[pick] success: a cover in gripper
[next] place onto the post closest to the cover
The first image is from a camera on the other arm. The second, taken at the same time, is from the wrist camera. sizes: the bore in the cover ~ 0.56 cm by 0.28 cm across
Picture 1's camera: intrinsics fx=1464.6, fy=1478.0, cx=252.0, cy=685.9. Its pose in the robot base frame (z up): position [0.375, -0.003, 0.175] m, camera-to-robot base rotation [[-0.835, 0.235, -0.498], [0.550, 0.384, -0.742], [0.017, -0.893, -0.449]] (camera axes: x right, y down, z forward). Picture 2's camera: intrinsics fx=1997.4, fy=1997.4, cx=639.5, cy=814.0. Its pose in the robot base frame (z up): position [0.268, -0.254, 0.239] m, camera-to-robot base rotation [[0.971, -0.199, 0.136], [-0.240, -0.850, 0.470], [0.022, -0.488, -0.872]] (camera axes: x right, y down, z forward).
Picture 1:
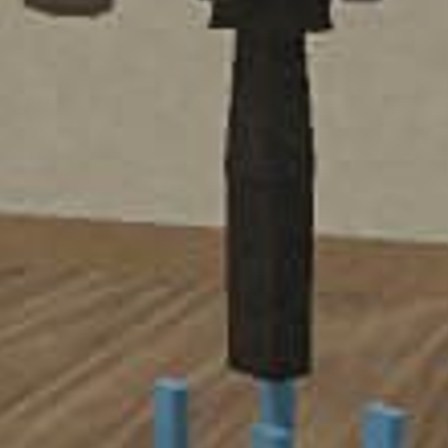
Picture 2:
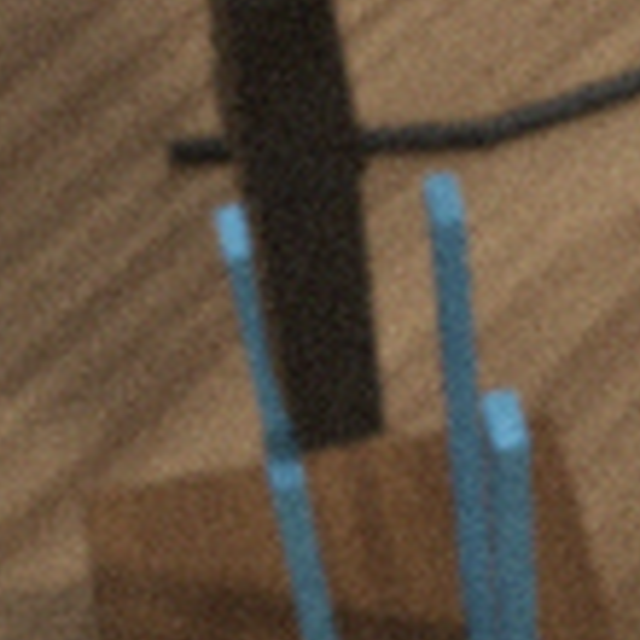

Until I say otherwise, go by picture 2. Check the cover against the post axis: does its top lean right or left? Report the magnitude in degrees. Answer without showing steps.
Right, 1 deg

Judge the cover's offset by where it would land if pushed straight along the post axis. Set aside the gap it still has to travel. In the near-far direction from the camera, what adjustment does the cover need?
Move it nearer the camera.

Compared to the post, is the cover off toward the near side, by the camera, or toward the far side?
Toward the far side, 4 mm.

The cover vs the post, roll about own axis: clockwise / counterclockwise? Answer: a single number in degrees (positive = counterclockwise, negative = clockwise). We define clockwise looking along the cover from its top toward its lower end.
6
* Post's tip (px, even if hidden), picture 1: (277, 366)
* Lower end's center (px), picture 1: (269, 372)
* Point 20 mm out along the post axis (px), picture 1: (281, 206)
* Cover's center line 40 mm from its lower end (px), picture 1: (270, 25)
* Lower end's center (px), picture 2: (327, 401)
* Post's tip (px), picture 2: (282, 458)
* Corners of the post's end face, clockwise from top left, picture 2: (260, 433), (293, 428), (304, 483), (271, 489)
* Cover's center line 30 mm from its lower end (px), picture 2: (280, 61)
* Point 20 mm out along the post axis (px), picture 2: (239, 253)
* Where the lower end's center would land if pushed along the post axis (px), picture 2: (328, 407)
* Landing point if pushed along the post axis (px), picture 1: (268, 377)

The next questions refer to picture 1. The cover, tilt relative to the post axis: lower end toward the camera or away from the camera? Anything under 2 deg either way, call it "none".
none

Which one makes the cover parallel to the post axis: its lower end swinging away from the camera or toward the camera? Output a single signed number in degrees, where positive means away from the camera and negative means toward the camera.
-1
